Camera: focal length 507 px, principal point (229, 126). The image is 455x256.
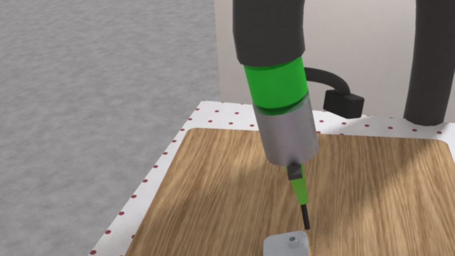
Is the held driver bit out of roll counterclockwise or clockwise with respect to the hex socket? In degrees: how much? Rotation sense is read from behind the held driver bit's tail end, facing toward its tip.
Can't tell exactly from this view: probably between 41 degrees clockwise and 15 degrees counterclockwise. I'd look again from closer, or from another side.

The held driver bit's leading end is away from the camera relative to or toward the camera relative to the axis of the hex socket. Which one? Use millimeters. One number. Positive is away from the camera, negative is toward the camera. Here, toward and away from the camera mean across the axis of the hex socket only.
1.2

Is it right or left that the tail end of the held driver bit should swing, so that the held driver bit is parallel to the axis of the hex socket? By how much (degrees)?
8 degrees left

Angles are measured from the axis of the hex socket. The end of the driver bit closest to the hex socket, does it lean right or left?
It leans left.

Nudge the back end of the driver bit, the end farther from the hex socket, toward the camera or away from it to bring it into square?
Toward the camera
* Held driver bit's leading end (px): (307, 228)
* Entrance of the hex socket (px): (292, 238)
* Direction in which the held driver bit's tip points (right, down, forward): [0.19, 0.96, 0.21]
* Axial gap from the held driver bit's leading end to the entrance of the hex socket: 6.4 mm
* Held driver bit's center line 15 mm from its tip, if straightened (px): (304, 219)
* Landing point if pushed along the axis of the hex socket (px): (308, 233)
